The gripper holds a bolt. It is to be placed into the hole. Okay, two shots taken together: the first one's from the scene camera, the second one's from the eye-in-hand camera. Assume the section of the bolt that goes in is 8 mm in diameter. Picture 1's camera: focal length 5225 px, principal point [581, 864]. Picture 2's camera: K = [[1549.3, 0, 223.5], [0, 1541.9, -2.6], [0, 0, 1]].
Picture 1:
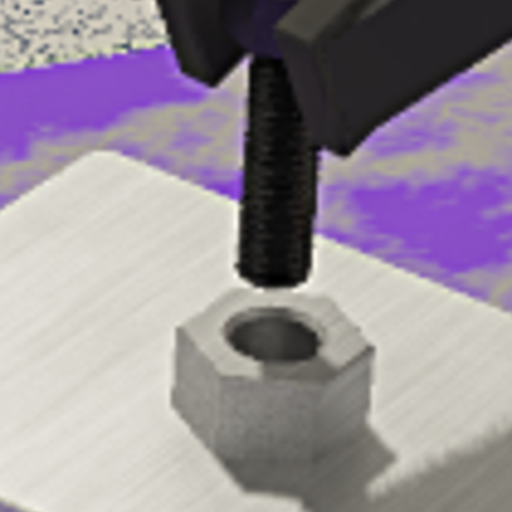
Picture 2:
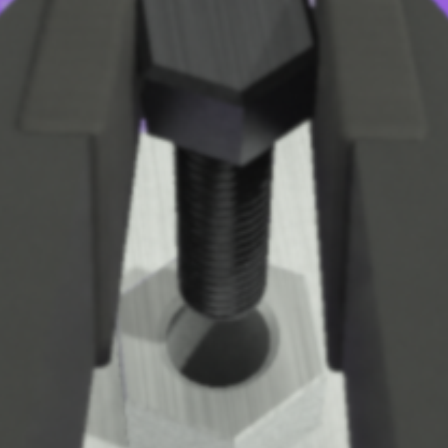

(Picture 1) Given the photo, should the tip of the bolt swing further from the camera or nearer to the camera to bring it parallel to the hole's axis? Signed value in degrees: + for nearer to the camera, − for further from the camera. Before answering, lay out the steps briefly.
If it were straight, the bolt would be seen about 59° from end-on
It's seen about 59° from end-on
Its back end leans 59 - 59 = 0°
So: 0

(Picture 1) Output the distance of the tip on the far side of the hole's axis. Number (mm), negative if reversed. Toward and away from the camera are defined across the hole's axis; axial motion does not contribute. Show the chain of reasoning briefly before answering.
Picture 1: tip at [273, 272], hole at [275, 334]
Picture 2: tip at [222, 283], hole at [218, 335]
Let g be the gap along the axis, d the offset away from picture 1's camera, and s the offset to the right in picture 1
s ≈ -0.8 mm
In picture 1 it looks 6.4 mm out along the axis: 0.85 g + 0.53 d = 6.4
In picture 2 it looks 4.4 mm out along the axis: 0.48 g - 0.67 d - 0.56 s = 4.4
Solving: g = 7.7 mm, d = -0.3 mm
So: -0.3

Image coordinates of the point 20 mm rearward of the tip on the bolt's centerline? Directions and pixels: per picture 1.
[285, 101]

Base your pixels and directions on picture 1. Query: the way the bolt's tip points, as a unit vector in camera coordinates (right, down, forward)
[-0.10, 0.79, 0.60]

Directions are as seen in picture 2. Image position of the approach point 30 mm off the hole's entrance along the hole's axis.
[219, 141]

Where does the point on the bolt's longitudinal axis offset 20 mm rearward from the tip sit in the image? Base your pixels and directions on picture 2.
[224, 150]

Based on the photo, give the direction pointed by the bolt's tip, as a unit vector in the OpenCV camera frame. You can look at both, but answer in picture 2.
[-0.01, 0.65, 0.76]

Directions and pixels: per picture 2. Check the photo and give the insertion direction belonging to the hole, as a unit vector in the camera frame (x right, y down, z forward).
[-0.01, 0.65, 0.76]

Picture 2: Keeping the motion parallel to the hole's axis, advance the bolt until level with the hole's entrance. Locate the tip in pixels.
[221, 327]

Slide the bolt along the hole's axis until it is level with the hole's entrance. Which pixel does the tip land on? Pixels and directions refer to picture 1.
[268, 336]
